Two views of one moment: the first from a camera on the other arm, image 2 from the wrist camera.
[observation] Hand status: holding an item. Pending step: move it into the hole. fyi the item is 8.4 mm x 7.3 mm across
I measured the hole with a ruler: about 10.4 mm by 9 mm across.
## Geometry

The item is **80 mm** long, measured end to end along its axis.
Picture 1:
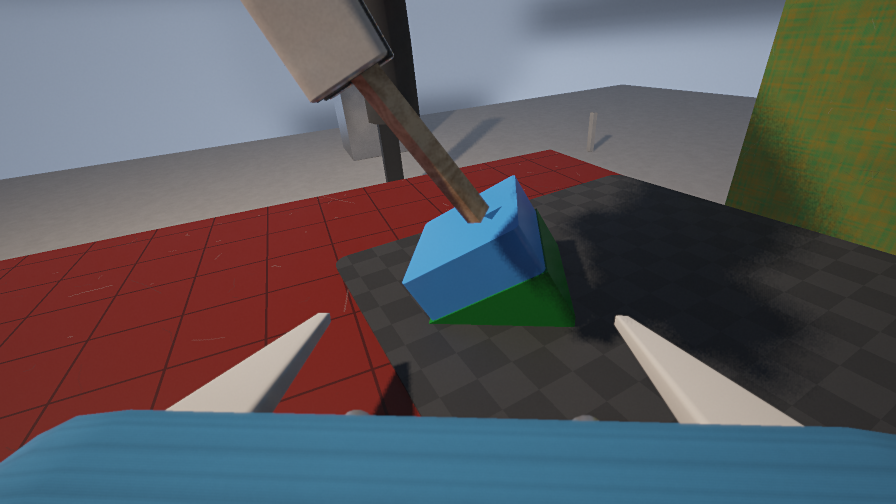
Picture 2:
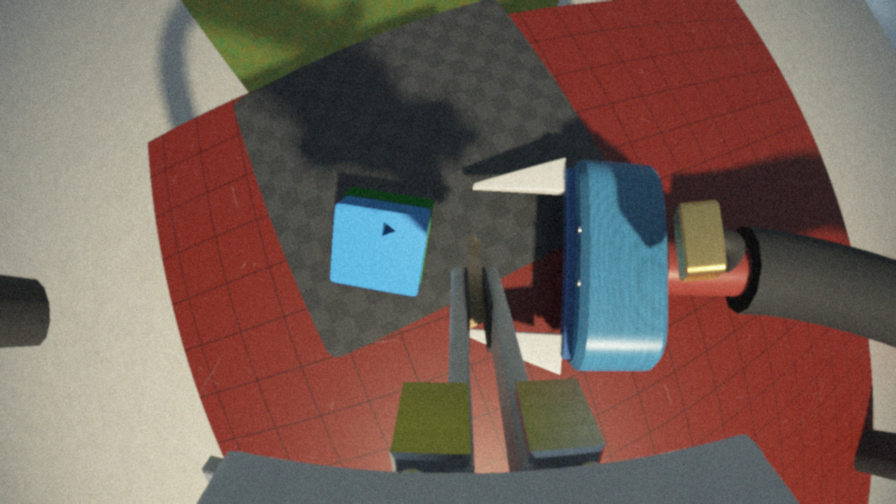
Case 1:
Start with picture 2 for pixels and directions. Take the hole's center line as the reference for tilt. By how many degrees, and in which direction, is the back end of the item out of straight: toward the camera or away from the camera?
5.4°, away from the camera
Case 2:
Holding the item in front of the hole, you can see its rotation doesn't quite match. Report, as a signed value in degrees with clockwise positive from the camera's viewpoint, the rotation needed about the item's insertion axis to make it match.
+10.3 degrees
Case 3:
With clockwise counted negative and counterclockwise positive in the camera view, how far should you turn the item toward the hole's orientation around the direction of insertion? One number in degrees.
-10.3°
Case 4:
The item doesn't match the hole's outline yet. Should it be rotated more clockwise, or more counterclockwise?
It should be rotated more clockwise.
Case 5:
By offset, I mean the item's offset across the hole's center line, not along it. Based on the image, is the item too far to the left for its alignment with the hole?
No
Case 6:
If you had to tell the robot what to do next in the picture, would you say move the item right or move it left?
I'd say move it left.
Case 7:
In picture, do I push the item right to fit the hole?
No
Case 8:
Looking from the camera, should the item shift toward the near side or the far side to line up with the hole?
Far side
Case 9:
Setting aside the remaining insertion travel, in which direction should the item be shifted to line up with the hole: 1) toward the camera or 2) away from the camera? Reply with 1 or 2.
2
